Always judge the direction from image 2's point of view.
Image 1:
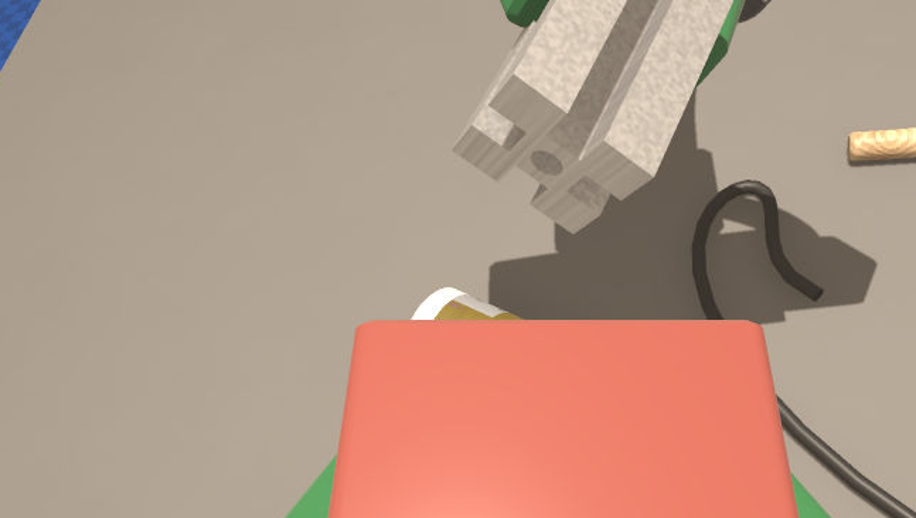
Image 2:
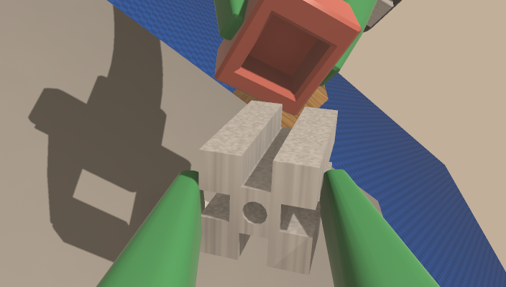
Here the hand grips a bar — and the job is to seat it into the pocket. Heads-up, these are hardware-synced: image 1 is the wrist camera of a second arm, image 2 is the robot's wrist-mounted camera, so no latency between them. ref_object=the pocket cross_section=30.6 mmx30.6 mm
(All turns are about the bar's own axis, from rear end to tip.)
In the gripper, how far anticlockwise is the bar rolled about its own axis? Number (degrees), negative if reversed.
-3

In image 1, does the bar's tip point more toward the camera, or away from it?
Toward

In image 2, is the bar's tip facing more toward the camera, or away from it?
Away
